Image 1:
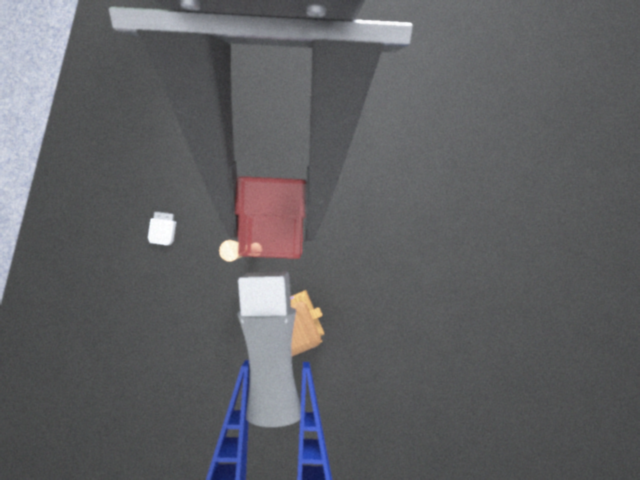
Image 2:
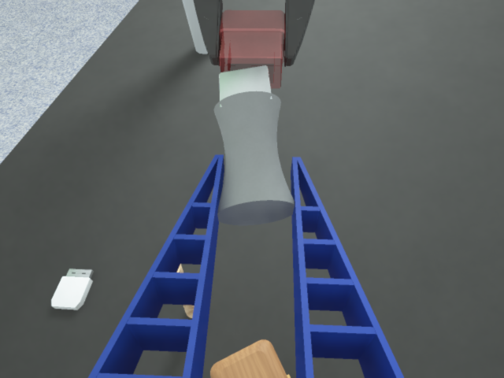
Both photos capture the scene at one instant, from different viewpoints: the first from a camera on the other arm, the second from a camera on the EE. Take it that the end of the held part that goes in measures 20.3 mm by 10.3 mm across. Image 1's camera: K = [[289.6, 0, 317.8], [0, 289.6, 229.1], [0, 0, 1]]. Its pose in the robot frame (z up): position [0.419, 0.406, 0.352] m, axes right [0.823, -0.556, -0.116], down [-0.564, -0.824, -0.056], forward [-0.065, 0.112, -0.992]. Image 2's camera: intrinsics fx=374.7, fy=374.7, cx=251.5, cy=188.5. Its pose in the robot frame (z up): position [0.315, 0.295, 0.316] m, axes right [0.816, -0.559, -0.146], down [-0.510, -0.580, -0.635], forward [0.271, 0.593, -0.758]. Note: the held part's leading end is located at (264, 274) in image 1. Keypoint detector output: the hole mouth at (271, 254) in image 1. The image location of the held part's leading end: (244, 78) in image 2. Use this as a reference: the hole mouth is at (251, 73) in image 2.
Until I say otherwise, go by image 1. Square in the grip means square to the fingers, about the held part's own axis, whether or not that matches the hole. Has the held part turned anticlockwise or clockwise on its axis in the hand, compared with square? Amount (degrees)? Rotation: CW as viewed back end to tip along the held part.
8° anticlockwise
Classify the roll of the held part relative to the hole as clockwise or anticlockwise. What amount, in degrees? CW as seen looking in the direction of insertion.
7° anticlockwise
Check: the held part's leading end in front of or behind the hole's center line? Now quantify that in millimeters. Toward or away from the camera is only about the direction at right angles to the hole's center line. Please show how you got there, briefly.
Image 1: tip at (264, 274), hole at (271, 254)
Image 2: tip at (244, 78), hole at (251, 73)
Let g be the gap along the axis, d the offset away from image 1's camera, and s the offset to the right in image 1
s ≈ -2.8 mm
In image 1 it looks 8.8 mm out along the axis: 0.99 g - 0.13 d = 8.8
In image 2 it looks 2.0 mm out along the axis: 0.62 g + 0.78 d + 0.07 s = 2.0
Solving: g = 8.4 mm, d = -3.8 mm
Answer: 3.8 mm in front
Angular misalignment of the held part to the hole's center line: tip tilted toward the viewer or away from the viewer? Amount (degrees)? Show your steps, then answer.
Tip at (264, 274)
50 mm back along its center line: (272, 382)
If it were straight, that would be at (260, 384)
The difference has a component of 0.7 px away from the viewer
At about 1.26 px/mm, that's 0.7 / 1.26 = 0.6 mm
Its back end leans asin(0.6 / 50) = 1° that way, so its tip points toward the viewer
Answer: 1° toward
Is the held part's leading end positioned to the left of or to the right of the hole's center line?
left
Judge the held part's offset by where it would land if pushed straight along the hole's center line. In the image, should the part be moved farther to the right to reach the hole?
Yes
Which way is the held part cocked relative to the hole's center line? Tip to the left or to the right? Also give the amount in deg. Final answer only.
6° left
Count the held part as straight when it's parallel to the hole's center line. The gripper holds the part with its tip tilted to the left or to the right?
The tip is tilted to the left.
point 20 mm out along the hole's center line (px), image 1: (269, 297)
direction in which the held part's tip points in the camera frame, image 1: [-0.06, -1.00, -0.07]
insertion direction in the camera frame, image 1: [0.05, -1.00, -0.04]
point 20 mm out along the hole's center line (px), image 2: (249, 105)
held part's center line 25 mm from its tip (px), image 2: (248, 122)
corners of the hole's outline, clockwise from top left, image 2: (227, 63), (274, 63), (273, 83), (228, 82)
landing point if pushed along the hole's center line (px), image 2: (245, 65)
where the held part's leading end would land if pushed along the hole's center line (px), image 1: (265, 255)
